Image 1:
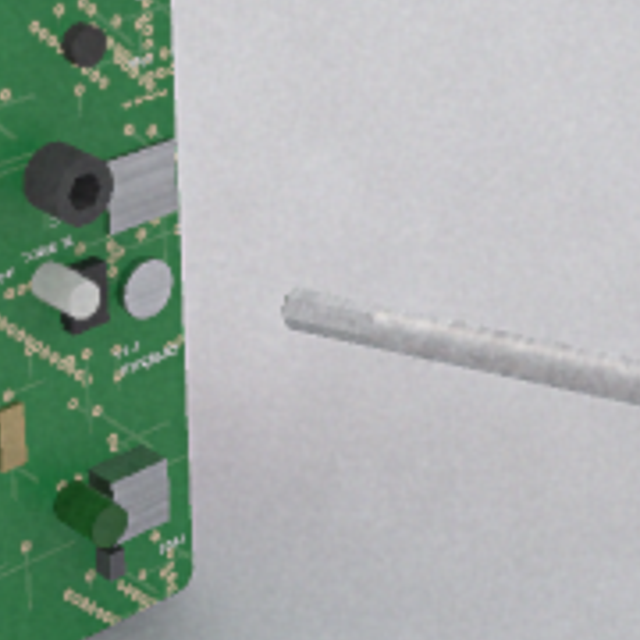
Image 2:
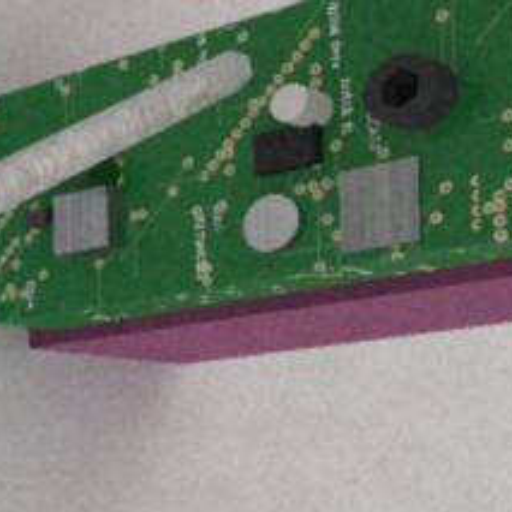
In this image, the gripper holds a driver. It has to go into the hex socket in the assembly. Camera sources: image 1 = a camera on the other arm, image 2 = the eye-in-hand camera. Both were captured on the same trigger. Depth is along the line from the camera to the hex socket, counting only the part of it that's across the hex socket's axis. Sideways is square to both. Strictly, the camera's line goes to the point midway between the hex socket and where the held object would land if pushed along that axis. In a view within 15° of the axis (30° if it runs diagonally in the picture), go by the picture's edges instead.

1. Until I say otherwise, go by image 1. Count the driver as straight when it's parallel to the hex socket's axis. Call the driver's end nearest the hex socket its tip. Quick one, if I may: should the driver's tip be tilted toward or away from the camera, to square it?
Away

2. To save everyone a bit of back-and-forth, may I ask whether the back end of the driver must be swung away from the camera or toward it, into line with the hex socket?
Toward

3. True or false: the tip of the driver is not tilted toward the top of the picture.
True

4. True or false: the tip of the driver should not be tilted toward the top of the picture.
False

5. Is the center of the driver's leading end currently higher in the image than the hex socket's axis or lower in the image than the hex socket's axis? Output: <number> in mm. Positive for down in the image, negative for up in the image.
1.7

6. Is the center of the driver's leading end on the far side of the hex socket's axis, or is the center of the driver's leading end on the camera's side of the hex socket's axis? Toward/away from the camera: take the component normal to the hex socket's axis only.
Far side

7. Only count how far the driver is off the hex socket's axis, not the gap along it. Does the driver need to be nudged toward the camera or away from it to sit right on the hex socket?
Toward it
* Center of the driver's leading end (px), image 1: (289, 307)
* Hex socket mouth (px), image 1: (85, 191)
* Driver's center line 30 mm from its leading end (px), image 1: (569, 367)
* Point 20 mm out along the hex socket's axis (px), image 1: (200, 246)
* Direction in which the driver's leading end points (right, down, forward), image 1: [-0.88, -0.13, 0.45]
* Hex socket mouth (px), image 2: (399, 88)
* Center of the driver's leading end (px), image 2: (234, 70)
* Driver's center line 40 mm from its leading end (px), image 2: (31, 170)
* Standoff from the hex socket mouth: 31.5 mm
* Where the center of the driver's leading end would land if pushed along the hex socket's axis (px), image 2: (367, 114)
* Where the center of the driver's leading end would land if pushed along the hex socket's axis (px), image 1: (101, 216)
